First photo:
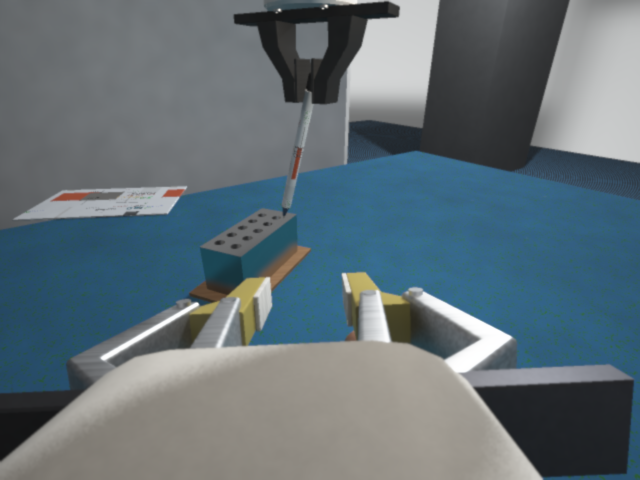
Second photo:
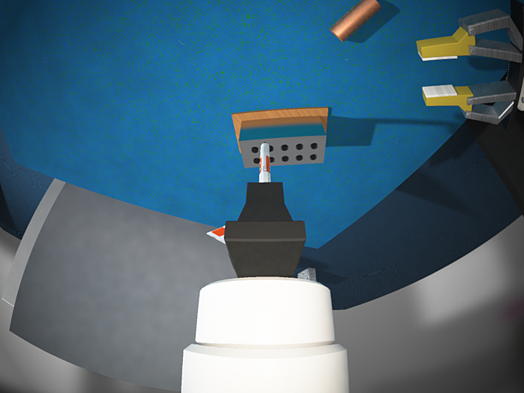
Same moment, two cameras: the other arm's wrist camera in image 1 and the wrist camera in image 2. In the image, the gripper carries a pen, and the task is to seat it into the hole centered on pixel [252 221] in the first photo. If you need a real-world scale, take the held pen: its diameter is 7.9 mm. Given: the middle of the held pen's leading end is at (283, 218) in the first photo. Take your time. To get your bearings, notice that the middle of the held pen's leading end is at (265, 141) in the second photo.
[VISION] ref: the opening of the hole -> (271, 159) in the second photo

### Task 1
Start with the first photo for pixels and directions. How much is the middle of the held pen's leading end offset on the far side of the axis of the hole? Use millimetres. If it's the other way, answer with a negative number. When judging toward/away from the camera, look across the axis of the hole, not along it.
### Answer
-13.5
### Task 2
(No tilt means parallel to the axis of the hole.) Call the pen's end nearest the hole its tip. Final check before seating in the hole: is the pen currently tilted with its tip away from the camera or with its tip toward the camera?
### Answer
It is tilted with its tip 10° away from the camera.
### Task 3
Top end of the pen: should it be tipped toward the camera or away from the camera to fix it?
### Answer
away
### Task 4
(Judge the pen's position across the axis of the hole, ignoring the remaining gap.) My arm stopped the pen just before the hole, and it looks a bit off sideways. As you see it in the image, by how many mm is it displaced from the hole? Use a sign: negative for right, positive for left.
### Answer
-27.6 mm
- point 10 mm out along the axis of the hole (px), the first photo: (251, 211)
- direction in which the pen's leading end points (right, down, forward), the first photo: [-0.24, 0.80, 0.55]
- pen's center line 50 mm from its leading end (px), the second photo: (265, 164)
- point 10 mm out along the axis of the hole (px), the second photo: (271, 165)
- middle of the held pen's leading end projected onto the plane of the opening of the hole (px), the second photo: (265, 137)
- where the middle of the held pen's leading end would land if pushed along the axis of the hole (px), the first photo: (283, 225)
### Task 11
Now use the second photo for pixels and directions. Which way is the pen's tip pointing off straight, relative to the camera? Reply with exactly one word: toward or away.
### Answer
away
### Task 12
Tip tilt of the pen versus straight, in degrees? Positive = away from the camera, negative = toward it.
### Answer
+16°
